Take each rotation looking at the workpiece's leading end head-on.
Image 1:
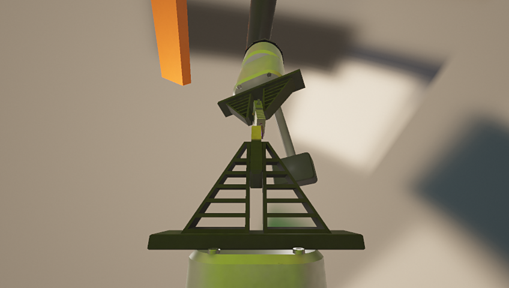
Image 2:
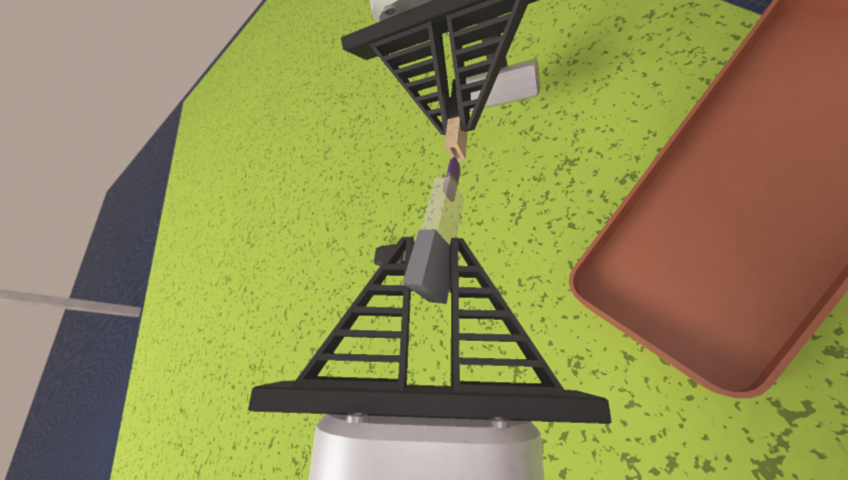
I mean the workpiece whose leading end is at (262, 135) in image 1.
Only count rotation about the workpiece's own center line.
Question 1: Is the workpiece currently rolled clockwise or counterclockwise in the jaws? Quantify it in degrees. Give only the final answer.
Clockwise, 27.5°
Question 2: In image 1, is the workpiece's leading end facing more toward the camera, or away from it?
Toward
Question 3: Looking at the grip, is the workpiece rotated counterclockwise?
No
